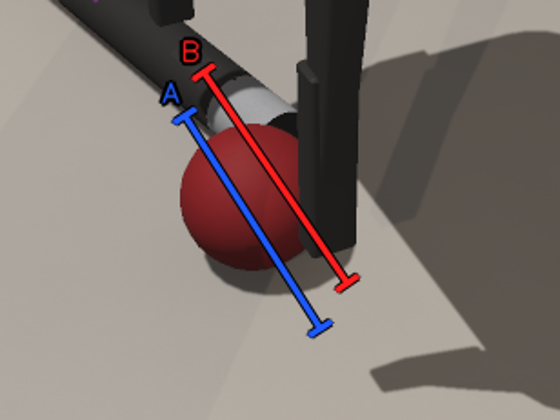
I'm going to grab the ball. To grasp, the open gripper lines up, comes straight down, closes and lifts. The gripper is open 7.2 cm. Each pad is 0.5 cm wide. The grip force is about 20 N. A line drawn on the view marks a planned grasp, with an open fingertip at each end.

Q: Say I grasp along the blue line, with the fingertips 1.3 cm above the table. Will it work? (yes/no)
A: yes
